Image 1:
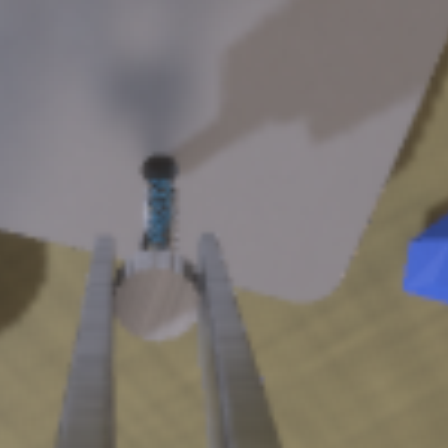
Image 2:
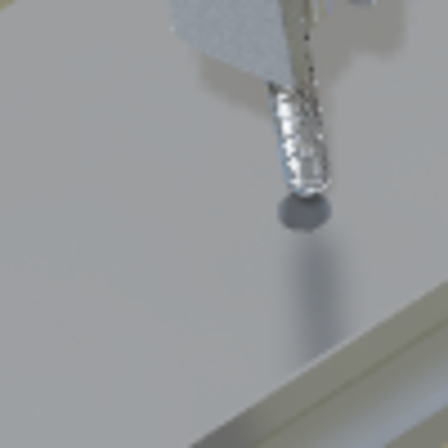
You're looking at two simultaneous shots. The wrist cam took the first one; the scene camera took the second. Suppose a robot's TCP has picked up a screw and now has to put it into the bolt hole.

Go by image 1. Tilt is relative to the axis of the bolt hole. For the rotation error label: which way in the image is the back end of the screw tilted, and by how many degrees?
Left, 2.8°
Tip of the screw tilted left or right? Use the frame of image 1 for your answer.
Right
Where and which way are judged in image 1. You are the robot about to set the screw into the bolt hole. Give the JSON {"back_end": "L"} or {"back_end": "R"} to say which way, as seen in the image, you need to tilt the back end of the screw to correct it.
{"back_end": "R"}
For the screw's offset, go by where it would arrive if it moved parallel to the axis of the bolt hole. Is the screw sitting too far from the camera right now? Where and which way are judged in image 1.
Yes
